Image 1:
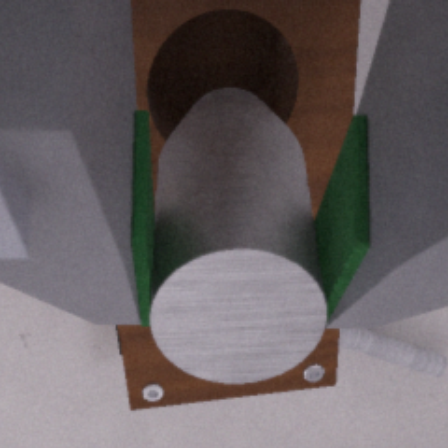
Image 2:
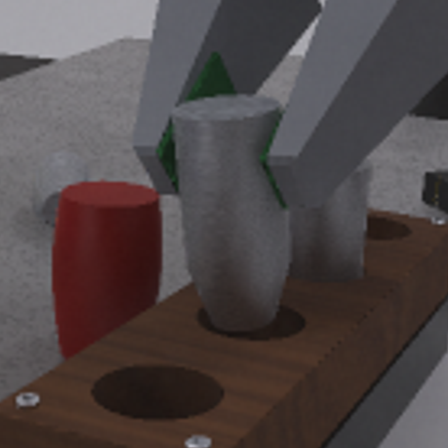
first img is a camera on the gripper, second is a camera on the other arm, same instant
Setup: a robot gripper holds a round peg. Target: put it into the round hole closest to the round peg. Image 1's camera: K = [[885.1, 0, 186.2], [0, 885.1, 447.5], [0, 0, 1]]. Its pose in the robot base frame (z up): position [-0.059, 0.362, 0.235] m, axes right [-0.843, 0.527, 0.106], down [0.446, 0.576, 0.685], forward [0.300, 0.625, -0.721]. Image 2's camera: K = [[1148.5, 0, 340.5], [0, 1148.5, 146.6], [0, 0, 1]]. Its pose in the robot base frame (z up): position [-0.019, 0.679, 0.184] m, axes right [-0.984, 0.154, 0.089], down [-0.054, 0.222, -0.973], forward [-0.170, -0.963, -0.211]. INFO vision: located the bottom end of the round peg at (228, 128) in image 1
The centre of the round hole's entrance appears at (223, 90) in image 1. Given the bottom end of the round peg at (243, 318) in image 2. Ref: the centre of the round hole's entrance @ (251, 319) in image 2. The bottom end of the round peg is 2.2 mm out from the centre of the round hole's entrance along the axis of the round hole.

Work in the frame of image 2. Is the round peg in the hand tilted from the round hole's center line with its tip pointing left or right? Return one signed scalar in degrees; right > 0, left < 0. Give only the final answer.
8
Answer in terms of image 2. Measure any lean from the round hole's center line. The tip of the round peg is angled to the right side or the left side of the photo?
It is angled to the right side.
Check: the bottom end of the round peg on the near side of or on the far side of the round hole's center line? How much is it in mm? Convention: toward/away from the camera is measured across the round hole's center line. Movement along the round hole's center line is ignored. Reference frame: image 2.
5.5 mm to the near side
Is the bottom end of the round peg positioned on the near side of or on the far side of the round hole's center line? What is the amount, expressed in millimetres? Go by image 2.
5.5 mm to the near side
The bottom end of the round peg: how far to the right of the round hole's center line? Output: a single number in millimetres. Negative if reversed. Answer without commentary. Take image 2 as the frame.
-1.8
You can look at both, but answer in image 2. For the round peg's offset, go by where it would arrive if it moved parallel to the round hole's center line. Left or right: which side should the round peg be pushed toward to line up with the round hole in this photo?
right
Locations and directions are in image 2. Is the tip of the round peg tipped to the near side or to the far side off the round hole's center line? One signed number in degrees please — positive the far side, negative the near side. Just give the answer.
2
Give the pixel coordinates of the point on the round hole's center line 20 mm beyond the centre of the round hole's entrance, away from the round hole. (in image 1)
(240, 142)
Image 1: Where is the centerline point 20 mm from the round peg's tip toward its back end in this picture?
(231, 194)
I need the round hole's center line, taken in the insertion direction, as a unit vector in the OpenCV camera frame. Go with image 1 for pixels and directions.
[-0.11, -0.69, 0.72]
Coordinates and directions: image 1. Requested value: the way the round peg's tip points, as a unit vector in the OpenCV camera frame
[0.00, -0.76, 0.65]
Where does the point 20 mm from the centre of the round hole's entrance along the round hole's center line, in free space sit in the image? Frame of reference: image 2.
(257, 237)
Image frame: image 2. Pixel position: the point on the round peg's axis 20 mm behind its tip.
(236, 236)
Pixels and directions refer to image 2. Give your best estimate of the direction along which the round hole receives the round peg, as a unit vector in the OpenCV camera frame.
[-0.09, 0.97, 0.21]
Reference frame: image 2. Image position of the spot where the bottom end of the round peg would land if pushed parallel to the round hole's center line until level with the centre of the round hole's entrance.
(242, 327)
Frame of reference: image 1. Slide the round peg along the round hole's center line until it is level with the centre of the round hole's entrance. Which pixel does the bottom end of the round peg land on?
(226, 123)
